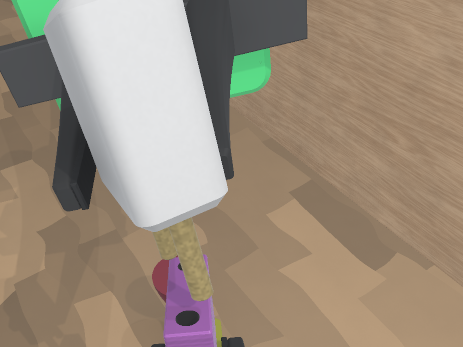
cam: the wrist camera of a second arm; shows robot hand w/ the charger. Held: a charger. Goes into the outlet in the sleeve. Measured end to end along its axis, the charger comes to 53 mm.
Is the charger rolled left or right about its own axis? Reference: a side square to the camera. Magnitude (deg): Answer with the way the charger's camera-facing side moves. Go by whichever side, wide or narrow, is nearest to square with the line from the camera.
12 degrees right
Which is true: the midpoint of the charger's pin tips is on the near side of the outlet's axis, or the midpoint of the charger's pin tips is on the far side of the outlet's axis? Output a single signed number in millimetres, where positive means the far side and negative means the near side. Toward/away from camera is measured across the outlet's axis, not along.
0.1
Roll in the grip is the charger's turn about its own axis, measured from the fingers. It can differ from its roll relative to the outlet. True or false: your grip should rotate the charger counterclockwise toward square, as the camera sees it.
False
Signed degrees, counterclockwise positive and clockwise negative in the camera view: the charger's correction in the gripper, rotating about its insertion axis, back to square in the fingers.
-22°
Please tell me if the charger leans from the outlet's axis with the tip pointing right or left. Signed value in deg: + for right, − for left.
8
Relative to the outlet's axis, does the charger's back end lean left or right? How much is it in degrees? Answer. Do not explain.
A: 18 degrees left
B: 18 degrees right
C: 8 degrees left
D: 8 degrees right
C
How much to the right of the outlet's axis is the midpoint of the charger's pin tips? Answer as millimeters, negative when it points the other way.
0.0
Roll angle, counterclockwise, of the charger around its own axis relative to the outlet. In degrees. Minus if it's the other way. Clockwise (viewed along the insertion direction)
22
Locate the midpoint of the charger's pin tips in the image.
[185, 273]
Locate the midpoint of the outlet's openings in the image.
[187, 289]
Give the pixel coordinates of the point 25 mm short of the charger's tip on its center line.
[149, 162]
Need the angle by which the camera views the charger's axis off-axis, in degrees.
58
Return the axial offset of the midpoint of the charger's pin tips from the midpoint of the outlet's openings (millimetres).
3.9
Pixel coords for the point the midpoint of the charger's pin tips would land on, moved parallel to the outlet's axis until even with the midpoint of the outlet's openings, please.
[187, 289]
